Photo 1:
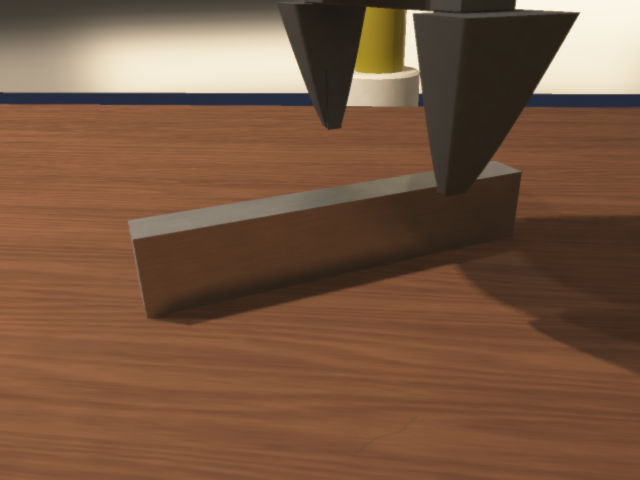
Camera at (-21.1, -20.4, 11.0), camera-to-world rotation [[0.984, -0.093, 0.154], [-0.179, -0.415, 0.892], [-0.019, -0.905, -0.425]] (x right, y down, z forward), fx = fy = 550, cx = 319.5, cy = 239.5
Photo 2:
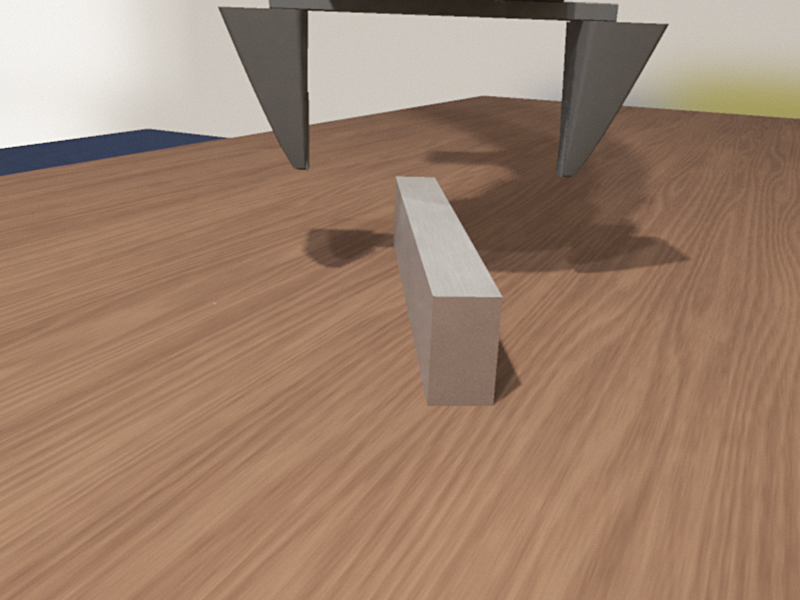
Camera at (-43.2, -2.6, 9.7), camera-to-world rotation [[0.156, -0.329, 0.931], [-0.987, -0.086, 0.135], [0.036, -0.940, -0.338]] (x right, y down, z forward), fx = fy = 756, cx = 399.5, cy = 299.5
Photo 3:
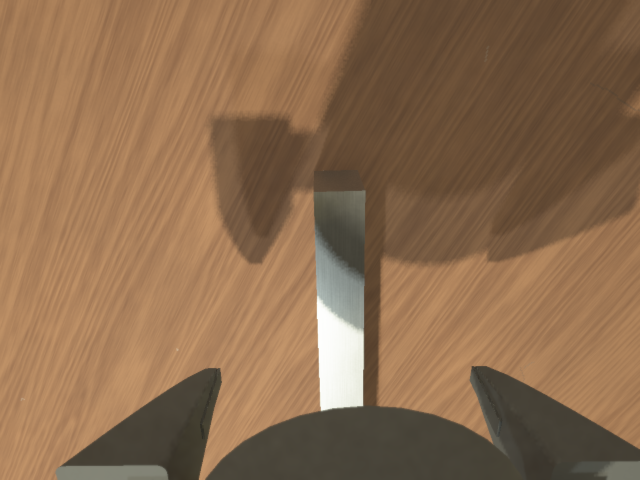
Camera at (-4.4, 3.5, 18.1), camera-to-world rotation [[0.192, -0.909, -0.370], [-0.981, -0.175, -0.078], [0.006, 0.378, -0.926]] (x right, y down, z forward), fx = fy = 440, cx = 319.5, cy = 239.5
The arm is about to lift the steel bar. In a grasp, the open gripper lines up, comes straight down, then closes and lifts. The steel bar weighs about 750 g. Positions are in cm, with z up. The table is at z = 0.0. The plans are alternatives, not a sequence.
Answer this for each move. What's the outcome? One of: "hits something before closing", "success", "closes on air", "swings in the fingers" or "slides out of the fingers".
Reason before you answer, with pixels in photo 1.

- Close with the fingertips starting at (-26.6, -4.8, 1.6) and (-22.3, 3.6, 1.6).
Open fingertips: (61, 321) and (204, 210)
Their height above the table: 1.6 cm
Way in: clear.
The fingers overlap it by 1.6 cm from their tips.
They meet a corner or a slope.
That's too steep for friction to hold.
Answer: slides out of the fingers

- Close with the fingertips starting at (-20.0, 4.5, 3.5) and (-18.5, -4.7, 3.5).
Open fingertips: (249, 161) and (317, 241)
Their height above the table: 3.5 cm
Way in: clear.
Between the pads: nothing. They close 0.3 cm short of it.
Answer: closes on air
